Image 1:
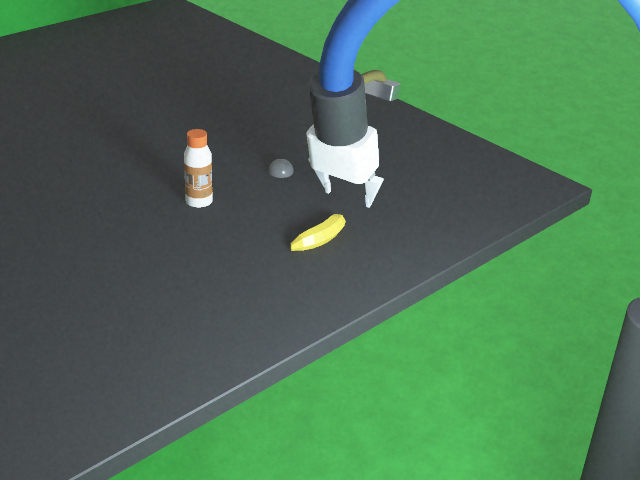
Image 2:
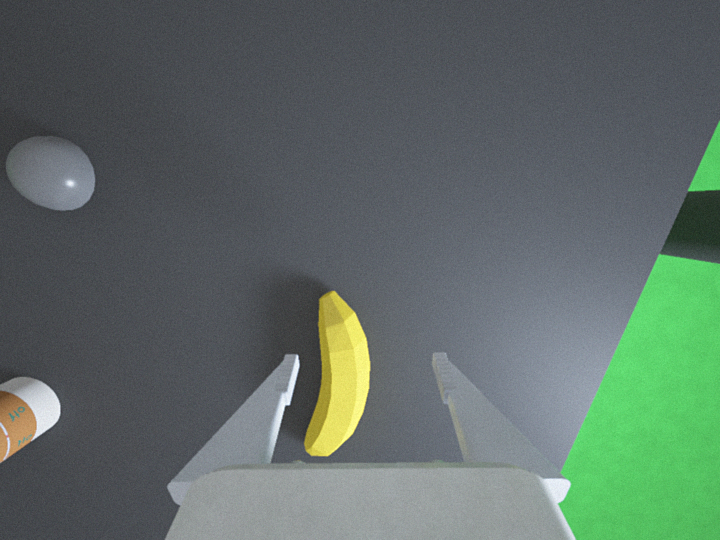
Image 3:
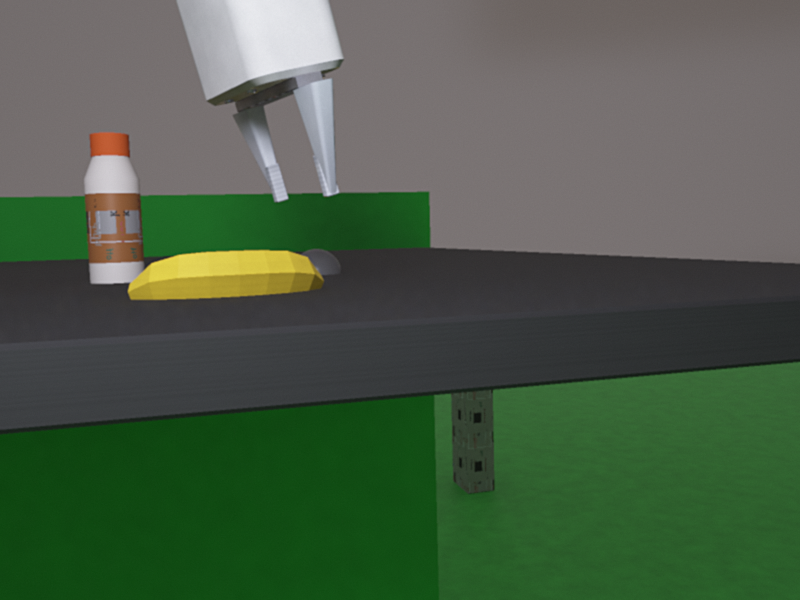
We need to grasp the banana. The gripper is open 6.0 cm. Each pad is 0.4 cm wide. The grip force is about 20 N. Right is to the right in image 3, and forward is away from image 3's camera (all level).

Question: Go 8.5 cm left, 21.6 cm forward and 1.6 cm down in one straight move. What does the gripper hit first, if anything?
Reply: Nothing
